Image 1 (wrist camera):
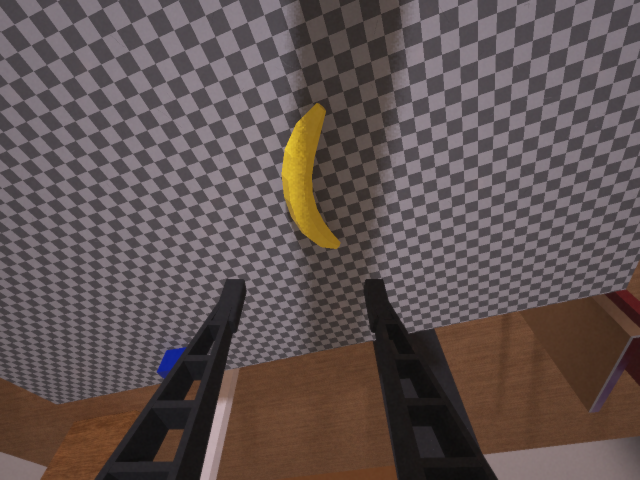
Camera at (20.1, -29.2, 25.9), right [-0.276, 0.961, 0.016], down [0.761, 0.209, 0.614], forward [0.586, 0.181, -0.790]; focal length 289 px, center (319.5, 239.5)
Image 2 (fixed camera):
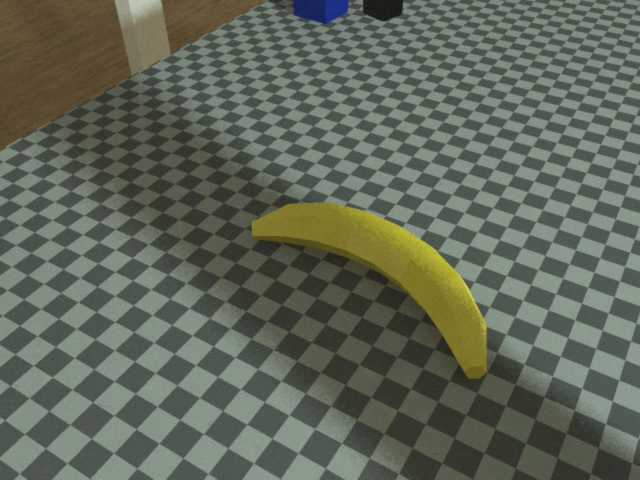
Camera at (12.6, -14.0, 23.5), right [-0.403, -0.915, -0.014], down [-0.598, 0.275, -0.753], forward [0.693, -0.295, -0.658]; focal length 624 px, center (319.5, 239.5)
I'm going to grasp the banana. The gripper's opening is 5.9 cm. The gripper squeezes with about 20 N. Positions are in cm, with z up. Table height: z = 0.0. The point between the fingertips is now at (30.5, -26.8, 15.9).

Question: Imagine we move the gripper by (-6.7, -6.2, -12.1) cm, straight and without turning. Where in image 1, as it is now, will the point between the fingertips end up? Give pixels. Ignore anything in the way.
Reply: (242, 64)

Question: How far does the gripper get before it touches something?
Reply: All the way

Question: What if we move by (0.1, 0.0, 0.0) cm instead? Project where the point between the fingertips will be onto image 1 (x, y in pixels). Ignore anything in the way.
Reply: (303, 286)

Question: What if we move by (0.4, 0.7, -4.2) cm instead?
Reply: (316, 241)
